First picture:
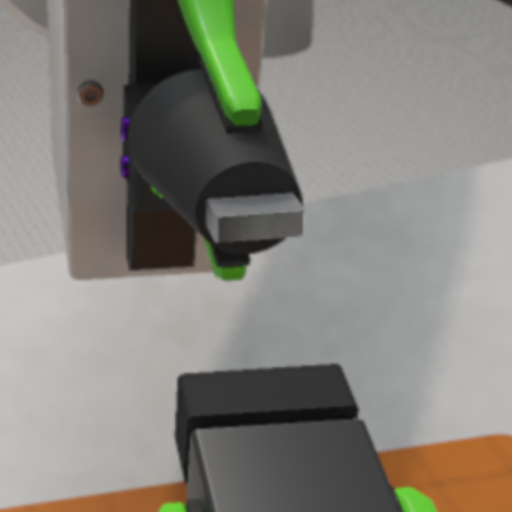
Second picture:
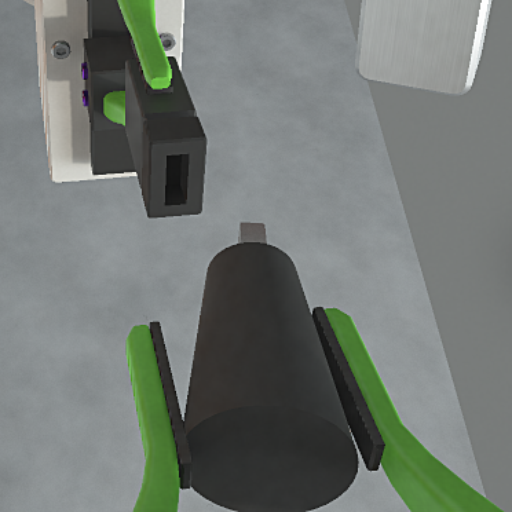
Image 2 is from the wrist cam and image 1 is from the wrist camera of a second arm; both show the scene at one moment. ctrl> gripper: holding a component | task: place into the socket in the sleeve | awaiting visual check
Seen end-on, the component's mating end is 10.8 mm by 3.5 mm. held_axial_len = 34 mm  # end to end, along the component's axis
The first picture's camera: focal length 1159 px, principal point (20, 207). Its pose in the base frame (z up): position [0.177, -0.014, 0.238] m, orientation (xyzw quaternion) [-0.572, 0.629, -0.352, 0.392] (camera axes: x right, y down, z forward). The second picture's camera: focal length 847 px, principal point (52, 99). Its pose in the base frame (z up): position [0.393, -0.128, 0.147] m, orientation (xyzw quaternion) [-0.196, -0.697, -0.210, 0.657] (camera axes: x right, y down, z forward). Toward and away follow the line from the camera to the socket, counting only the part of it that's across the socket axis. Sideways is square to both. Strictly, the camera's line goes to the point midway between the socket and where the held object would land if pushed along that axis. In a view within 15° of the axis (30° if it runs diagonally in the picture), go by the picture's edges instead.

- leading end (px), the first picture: (260, 226)
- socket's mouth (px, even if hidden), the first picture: (255, 400)
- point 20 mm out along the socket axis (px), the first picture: (219, 284)
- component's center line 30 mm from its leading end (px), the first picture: (207, 145)
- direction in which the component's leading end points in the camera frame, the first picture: [0.06, 0.38, -0.92]
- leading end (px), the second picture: (248, 248)
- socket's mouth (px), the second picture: (176, 180)
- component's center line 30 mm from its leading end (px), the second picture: (263, 429)
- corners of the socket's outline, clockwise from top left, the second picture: (166, 155), (189, 153), (186, 204), (164, 206)
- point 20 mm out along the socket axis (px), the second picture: (202, 262)
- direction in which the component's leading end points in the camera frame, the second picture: [0.13, -0.57, 0.81]
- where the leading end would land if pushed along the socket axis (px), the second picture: (212, 153)
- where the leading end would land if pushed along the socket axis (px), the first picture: (310, 355)
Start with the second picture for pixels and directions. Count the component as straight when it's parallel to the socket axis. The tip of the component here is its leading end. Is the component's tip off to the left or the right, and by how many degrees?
The right, 12°
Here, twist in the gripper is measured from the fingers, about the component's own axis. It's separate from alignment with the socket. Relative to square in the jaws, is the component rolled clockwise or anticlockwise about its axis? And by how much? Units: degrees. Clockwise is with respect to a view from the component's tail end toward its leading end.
0°
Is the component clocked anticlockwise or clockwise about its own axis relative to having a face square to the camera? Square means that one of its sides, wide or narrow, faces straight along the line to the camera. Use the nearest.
clockwise
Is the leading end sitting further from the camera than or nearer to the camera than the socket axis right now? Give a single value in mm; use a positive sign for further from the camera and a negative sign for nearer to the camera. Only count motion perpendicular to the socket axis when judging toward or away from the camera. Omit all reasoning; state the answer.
-3.3
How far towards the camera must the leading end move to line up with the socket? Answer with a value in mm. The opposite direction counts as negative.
-3.3
